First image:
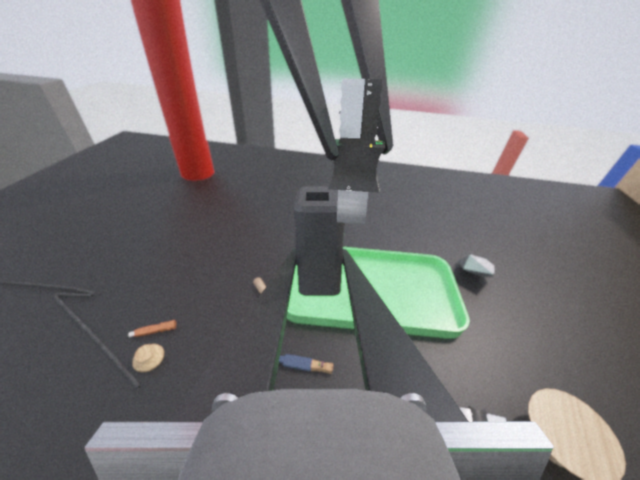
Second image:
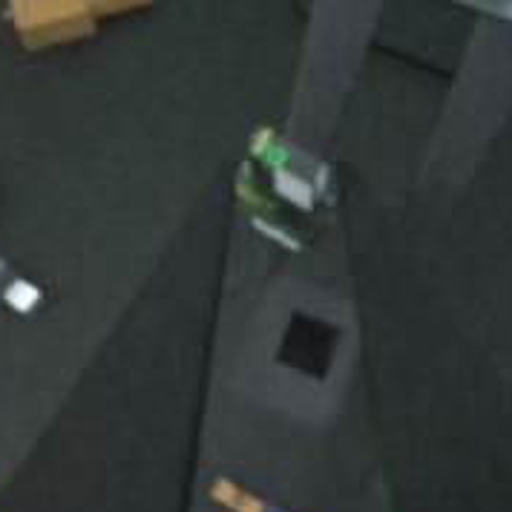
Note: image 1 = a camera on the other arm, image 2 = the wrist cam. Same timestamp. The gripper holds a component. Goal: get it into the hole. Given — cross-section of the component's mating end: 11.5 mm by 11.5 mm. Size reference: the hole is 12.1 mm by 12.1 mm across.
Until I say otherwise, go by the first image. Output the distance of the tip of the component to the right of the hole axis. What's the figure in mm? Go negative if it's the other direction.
16.2

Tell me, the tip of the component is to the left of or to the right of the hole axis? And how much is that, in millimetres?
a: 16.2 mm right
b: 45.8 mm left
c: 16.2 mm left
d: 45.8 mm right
a

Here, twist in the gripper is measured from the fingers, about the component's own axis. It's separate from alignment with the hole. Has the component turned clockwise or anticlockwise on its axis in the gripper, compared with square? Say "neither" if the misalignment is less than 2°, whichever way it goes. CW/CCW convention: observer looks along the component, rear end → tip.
clockwise

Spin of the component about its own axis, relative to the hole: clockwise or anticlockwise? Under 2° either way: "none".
clockwise

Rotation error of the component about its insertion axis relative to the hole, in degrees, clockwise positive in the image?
+10

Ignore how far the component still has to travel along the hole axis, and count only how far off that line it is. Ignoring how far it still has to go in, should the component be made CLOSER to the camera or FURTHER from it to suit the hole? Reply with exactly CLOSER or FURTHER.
FURTHER

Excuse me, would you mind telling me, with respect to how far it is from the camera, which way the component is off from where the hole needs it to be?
Too near the camera
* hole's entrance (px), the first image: (317, 196)
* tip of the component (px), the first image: (351, 217)
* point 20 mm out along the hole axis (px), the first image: (317, 156)
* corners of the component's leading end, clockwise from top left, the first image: (340, 211), (364, 213), (364, 224), (337, 222)
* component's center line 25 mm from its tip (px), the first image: (356, 158)
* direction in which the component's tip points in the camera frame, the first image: [-0.01, 0.86, 0.51]
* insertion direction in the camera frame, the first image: [0.00, 0.86, 0.51]
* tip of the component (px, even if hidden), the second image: (288, 216)
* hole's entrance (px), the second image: (309, 344)
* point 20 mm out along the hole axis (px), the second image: (311, 340)
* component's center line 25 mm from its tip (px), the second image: (287, 192)
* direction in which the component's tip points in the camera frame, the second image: [0.01, 0.30, 0.96]
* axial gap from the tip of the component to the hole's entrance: 0.2 mm
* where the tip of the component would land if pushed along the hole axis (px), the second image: (288, 217)
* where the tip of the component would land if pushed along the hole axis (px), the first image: (351, 218)
